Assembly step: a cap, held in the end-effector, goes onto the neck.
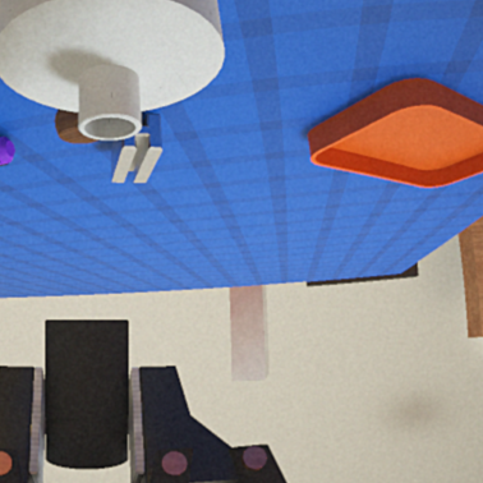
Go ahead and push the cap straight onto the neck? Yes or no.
No. Tilt the cap's back end 3 deg towards the camera, pivoting on its leading end. Move the cap 5.0 mm right and 14.9 mm towards the camera. Then push it straight on.
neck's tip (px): x=109, y=128
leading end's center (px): x=86, y=319
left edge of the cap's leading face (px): x=45, y=319
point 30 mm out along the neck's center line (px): x=111, y=276
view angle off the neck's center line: 66 deg
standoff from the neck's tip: 37.1 mm
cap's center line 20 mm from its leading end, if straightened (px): x=86, y=412
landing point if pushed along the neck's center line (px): x=86, y=155
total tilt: 3 deg
